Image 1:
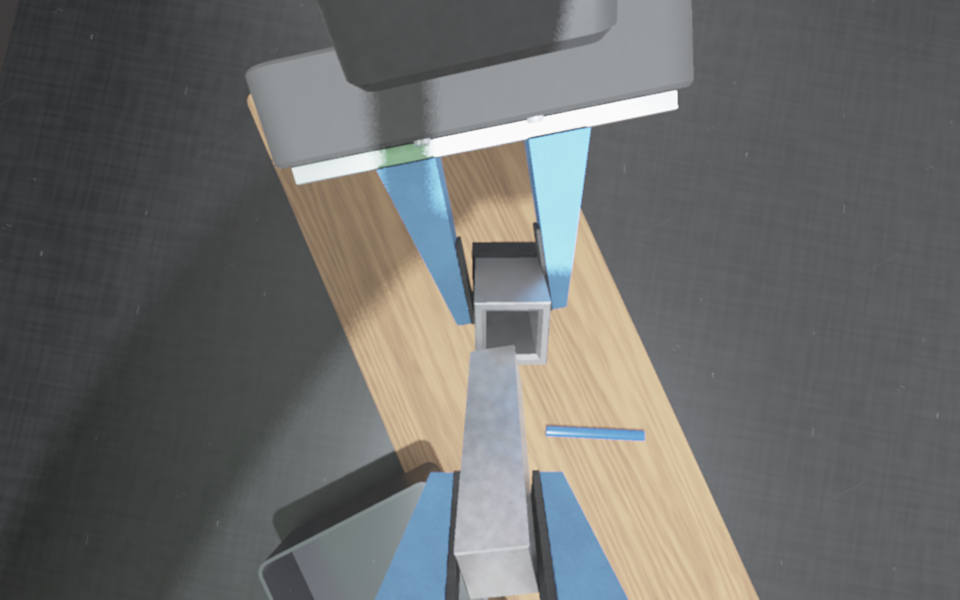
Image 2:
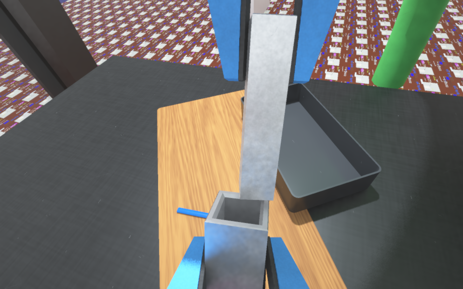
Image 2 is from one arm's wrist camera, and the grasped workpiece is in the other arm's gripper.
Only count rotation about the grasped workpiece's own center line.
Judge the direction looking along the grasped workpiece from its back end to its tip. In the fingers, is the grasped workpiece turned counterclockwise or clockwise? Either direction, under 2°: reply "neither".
Counterclockwise
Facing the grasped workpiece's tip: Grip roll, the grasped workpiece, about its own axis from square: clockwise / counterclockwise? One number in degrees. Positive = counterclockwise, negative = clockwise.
-10
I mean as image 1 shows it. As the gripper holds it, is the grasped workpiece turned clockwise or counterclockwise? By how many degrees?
10° counterclockwise
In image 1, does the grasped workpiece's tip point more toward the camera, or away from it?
Away
